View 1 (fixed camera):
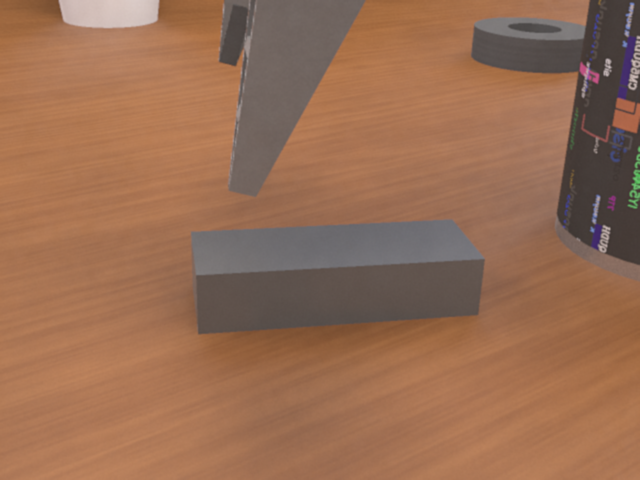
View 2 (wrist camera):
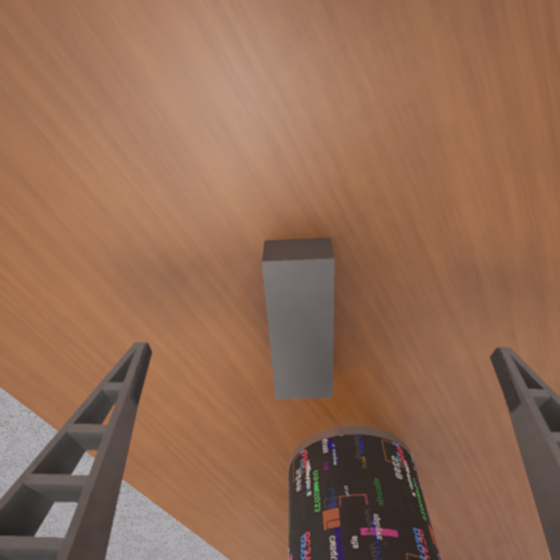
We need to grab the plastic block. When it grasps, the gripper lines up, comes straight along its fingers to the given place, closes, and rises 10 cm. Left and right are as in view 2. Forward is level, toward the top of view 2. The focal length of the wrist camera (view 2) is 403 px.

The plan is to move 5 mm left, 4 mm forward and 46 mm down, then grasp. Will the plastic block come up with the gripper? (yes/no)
yes

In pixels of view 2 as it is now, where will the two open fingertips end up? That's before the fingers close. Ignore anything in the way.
(170, 260) and (434, 263)

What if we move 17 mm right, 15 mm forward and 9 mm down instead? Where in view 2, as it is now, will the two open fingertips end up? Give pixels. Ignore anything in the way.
(206, 291) and (553, 295)

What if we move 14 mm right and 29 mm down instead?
(210, 294) and (498, 297)
